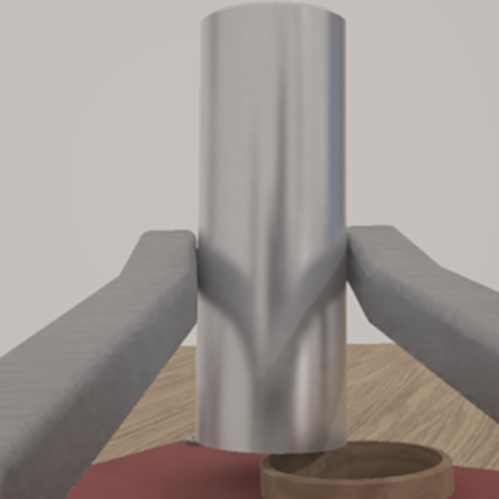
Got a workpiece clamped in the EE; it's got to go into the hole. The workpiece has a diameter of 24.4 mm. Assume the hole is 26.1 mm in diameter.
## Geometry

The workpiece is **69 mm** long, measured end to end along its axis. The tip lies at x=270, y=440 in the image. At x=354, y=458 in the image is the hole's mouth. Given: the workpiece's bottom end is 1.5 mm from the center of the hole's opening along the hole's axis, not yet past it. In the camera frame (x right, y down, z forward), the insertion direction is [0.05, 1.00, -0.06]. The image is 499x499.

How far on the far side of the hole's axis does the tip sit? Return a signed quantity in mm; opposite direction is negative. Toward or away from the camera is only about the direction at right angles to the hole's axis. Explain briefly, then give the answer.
Tip at x=270, y=440, hole at x=354, y=458
Gap along the axis ≈ 1.5 mm
Pushed straight in, it lands at x=271, y=449
Its miss has a component of 12.4 px to the far side
Scale that way ≈ 1.37 px/mm
Offset = 12.4 / 1.37 = 9.1 mm
Answer: 9.1

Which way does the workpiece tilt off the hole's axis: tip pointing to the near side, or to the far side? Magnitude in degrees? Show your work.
Tip at x=270, y=440
50 mm back along its center line: x=272, y=132
If it were straight, that would be at x=252, y=131
The difference has a component of 1.3 px to the far side
At about 0.68 px/mm, that's 1.3 / 0.68 = 1.9 mm
Its tail end leans asin(1.9 / 50) = 2° that way, so its tip points to the near side
Answer: Near side, 2°

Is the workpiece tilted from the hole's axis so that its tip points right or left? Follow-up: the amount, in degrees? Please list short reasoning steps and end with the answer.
Tip at x=270, y=440
50 mm back along its center line: x=272, y=132
If it were straight, that would be at x=252, y=131
The difference has a component of 19.2 px right
At about 6.07 px/mm, that's 19.2 / 6.07 = 3.2 mm
Its tail end leans asin(3.2 / 50) = 4° that way, so its tip points left
Answer: Left, 4°

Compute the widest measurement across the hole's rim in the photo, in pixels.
174 px

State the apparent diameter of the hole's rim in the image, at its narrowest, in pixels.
38 px

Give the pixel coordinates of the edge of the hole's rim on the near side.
x=360, y=479

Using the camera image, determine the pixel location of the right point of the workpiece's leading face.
x=347, y=442

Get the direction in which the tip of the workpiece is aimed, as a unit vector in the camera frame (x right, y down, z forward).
[-0.01, 1.00, -0.09]

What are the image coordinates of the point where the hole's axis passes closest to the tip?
x=354, y=448

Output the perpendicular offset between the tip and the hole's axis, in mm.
15.7 mm
